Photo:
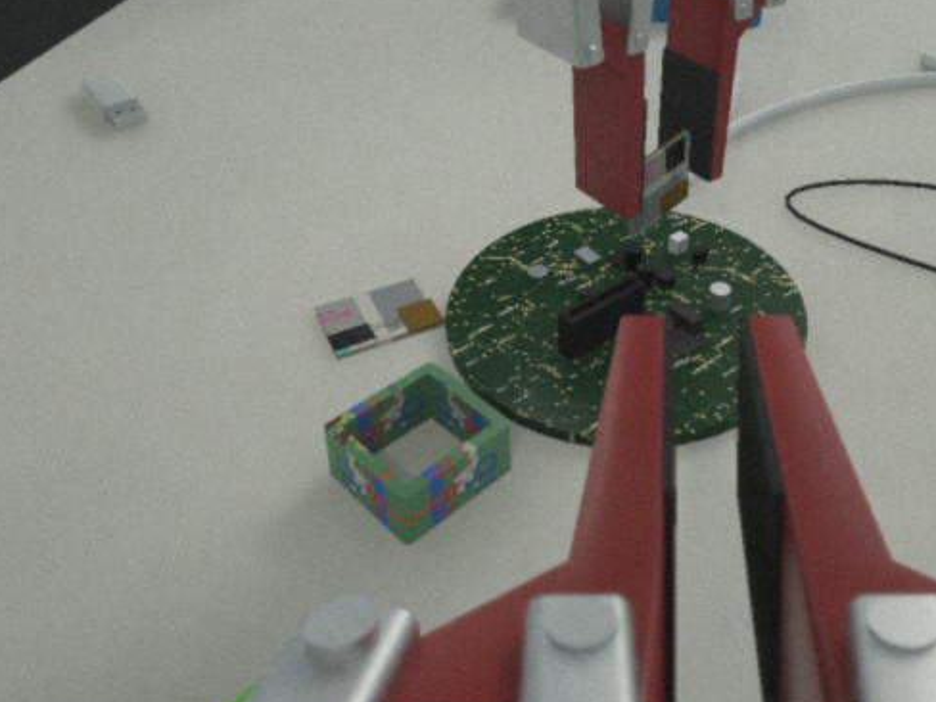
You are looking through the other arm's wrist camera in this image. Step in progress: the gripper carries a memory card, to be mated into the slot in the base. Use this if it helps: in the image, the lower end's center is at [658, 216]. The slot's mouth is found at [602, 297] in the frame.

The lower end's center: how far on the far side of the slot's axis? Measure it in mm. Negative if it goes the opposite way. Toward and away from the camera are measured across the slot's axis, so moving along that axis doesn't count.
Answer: 35.1
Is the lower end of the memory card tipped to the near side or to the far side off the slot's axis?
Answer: Far side
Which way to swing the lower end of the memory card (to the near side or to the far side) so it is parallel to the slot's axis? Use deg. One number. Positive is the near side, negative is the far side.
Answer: 21
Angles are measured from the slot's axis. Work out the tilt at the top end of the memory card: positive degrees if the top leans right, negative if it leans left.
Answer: -3°
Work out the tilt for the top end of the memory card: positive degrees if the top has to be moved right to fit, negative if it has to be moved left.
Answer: +3°
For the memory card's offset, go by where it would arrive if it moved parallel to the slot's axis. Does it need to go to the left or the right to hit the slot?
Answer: left
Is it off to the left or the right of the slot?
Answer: right
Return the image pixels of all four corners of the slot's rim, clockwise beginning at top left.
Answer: [566, 312], [631, 278], [637, 282], [572, 317]
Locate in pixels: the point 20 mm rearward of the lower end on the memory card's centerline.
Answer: [657, 177]
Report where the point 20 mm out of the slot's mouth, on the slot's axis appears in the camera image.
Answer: [604, 238]
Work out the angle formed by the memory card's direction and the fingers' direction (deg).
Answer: 21
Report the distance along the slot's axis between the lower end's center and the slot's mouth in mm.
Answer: 5.1 mm
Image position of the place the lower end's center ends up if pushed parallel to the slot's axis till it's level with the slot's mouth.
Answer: [657, 229]
